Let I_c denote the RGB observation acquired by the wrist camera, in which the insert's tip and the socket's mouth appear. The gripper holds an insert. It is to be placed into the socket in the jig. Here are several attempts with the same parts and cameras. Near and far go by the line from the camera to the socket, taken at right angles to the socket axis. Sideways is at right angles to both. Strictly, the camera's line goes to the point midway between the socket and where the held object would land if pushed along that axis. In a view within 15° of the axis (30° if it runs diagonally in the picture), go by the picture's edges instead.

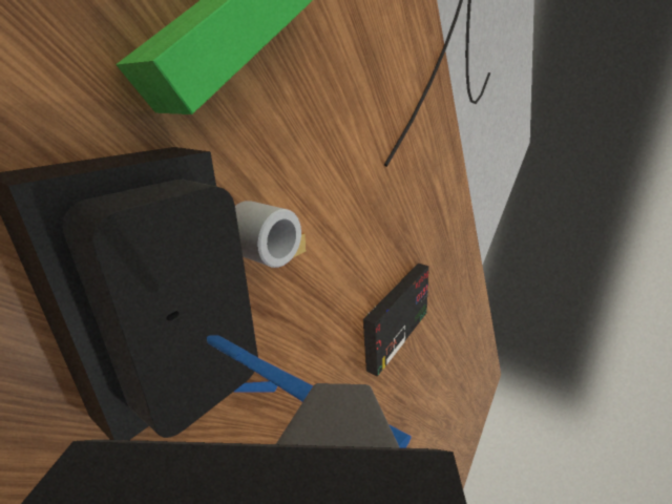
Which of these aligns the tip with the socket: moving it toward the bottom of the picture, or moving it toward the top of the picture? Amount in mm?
0.0 mm
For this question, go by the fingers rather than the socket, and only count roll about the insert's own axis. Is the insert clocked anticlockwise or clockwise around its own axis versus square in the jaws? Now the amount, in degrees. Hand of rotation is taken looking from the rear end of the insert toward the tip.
13.4° clockwise
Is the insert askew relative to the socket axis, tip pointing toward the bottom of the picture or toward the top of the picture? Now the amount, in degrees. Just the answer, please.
0.4° down
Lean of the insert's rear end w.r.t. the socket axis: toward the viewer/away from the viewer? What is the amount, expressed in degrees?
2.7° toward
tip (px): (209, 337)
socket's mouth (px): (172, 315)

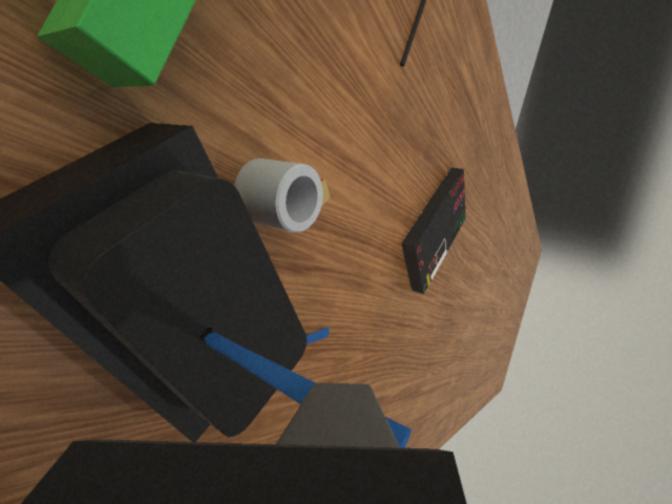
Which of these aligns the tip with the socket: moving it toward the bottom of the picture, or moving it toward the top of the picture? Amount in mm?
0.5 mm up
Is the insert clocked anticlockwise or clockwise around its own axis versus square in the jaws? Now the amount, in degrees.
20.4° anticlockwise
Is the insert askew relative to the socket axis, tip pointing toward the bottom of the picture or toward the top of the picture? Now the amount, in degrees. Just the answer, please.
0.5° down
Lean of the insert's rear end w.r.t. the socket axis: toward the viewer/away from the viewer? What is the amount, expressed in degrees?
1.9° toward
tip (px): (207, 336)
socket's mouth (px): (206, 334)

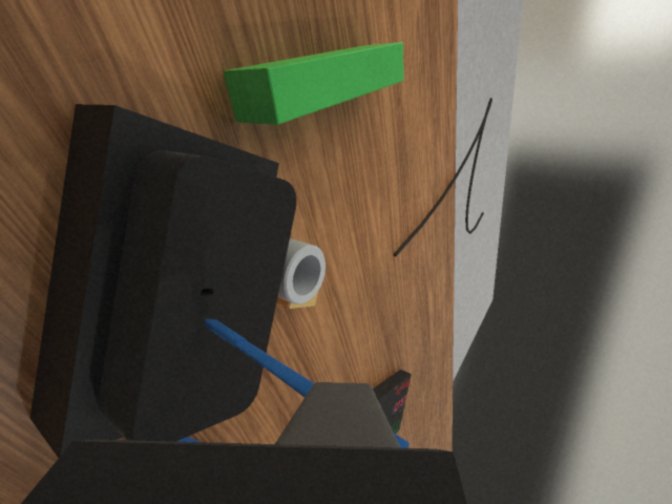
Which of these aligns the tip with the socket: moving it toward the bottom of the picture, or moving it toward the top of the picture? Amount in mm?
8.3 mm up
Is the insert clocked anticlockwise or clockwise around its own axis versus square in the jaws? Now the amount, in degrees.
22.8° clockwise
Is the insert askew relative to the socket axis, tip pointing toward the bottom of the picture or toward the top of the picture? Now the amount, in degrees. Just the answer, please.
3.7° up
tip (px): (207, 320)
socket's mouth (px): (207, 292)

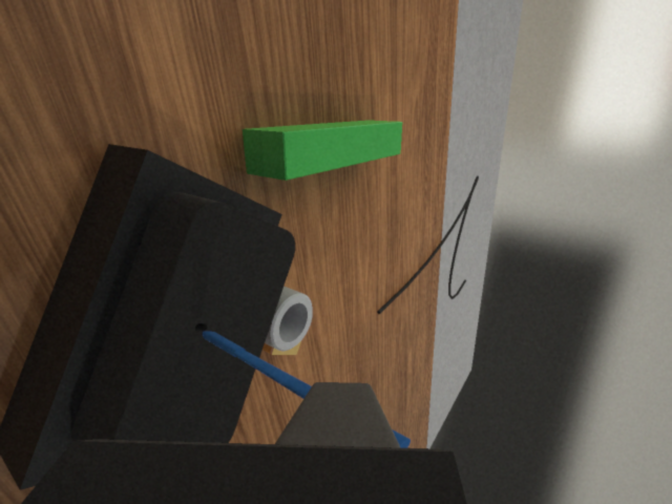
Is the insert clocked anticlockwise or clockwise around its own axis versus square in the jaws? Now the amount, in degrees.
28.7° clockwise
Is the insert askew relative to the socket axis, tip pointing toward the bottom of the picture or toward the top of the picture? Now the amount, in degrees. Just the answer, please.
0.0°
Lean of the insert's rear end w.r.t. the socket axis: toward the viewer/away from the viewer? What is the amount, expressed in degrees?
0.0°
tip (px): (205, 332)
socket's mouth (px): (201, 327)

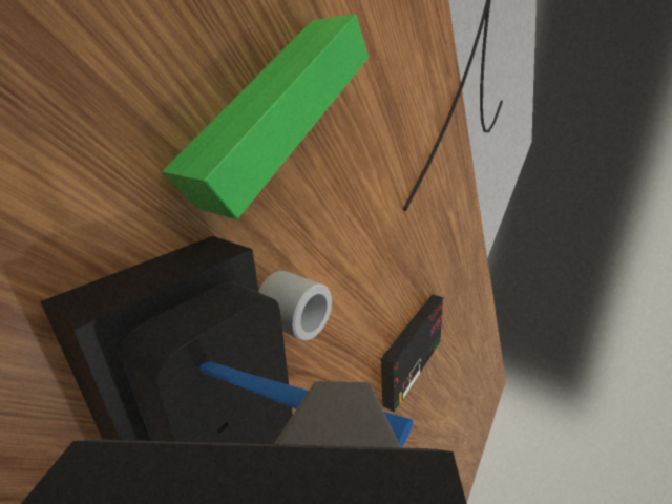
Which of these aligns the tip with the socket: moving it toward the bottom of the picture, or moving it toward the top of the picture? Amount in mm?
12.4 mm down
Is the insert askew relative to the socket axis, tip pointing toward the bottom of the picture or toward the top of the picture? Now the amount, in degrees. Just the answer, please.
8.3° down
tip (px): (202, 365)
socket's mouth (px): (223, 427)

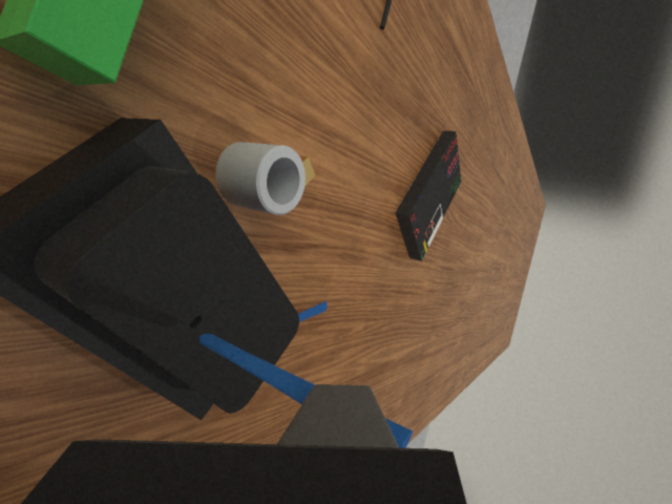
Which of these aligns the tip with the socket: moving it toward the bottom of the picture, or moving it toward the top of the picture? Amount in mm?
3.2 mm up
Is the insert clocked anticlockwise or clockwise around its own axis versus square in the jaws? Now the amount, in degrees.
2.7° anticlockwise
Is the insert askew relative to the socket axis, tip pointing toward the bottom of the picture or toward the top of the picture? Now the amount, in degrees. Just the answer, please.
0.7° down
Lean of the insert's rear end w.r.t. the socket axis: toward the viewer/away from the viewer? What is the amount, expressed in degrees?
0.2° away
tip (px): (201, 336)
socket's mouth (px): (195, 322)

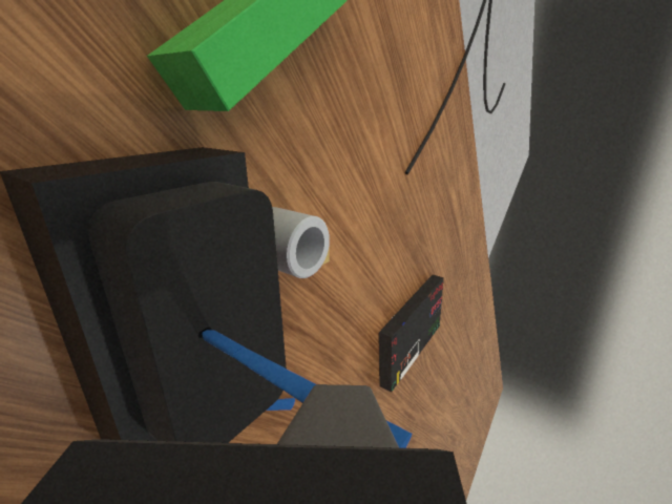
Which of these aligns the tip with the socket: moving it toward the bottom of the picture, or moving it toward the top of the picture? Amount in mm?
0.0 mm
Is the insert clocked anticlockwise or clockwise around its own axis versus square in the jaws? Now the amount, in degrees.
0.0°
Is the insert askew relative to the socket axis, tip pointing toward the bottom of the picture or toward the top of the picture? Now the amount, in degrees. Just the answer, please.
0.0°
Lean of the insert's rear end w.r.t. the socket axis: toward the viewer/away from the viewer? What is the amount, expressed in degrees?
0.0°
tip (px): (205, 332)
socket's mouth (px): (204, 332)

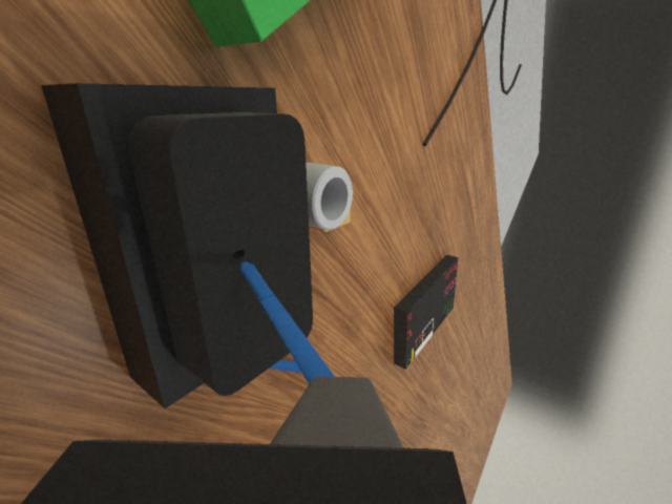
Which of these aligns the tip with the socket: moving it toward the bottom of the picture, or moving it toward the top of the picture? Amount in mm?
2.2 mm up
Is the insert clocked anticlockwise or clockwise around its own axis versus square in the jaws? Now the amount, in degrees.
2.4° anticlockwise
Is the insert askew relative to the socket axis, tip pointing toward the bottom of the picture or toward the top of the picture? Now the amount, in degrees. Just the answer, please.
25.1° up
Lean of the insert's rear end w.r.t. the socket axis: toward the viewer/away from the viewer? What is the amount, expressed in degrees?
0.2° toward
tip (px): (244, 263)
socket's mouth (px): (238, 254)
